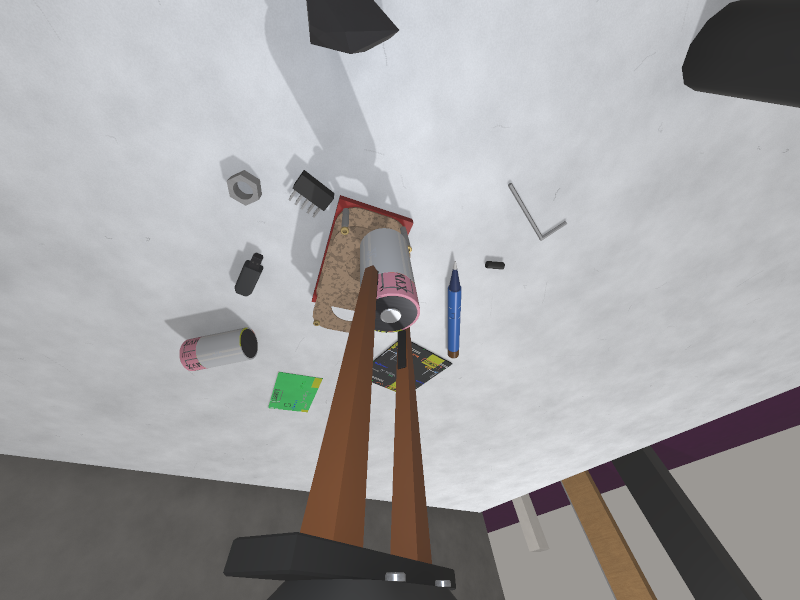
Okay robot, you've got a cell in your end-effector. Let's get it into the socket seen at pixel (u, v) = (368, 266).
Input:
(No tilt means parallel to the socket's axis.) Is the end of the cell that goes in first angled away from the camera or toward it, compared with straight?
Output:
toward
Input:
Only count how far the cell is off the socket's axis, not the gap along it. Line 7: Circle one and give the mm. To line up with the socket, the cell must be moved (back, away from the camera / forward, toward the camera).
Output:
Back, away from the camera, 20.5 mm
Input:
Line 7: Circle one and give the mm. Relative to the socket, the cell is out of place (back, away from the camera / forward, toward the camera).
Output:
Forward, toward the camera, 20.5 mm
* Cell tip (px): [383, 248]
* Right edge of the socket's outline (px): [390, 264]
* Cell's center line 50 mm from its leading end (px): [389, 300]
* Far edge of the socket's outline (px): [370, 283]
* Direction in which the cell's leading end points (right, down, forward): [-0.10, -0.72, 0.69]
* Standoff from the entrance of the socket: 10.0 mm
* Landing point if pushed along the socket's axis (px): [382, 241]
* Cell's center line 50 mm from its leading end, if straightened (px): [389, 294]
